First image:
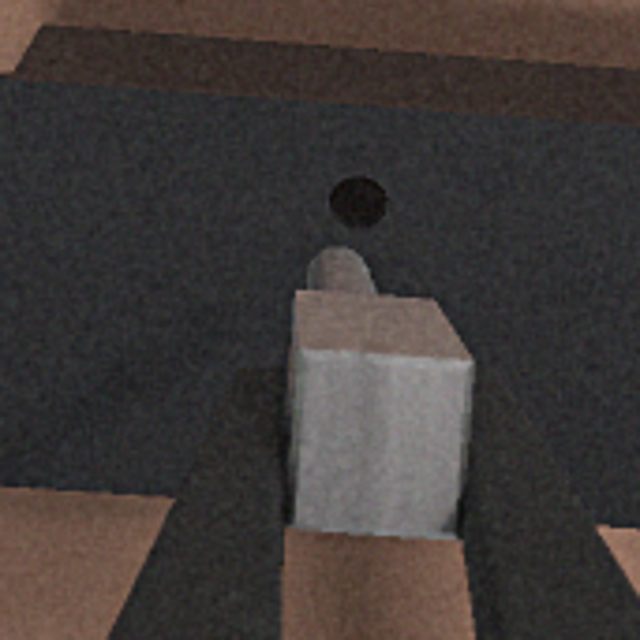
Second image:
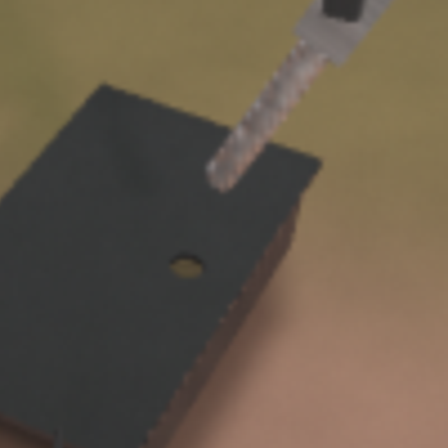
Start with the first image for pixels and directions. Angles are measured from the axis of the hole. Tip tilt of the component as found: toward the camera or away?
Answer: As found, the tip is tilted 21° away from the camera.

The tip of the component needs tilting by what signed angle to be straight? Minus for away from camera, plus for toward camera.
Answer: +21°

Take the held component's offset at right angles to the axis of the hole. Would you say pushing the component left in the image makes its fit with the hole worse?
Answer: Yes

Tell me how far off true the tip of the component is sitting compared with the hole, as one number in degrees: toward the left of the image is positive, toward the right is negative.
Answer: 2°

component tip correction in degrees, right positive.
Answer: 2

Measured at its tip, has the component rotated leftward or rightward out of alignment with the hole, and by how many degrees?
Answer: Leftward, 2°

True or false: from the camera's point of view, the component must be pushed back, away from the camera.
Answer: True

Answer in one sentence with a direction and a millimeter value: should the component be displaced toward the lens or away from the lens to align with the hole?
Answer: It should be displaced 3 mm away from the lens.
